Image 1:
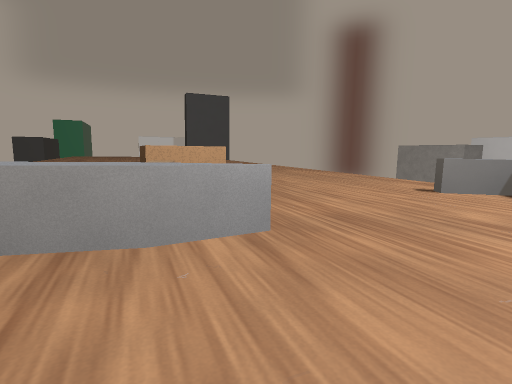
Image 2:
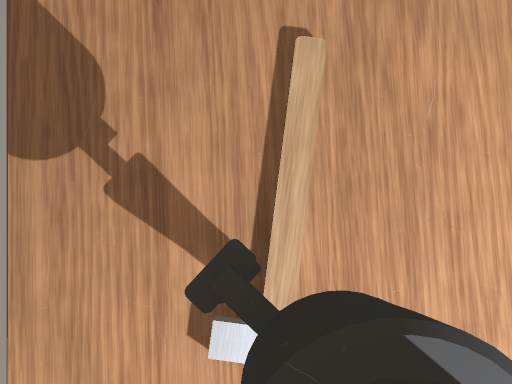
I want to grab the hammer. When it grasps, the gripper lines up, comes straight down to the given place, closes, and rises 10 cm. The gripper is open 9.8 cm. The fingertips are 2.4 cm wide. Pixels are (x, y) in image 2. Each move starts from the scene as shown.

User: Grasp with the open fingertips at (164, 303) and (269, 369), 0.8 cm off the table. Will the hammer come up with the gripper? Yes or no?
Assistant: No

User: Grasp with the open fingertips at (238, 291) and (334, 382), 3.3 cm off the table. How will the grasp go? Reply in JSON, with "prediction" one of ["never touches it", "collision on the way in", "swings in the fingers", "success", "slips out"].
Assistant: {"prediction": "never touches it"}
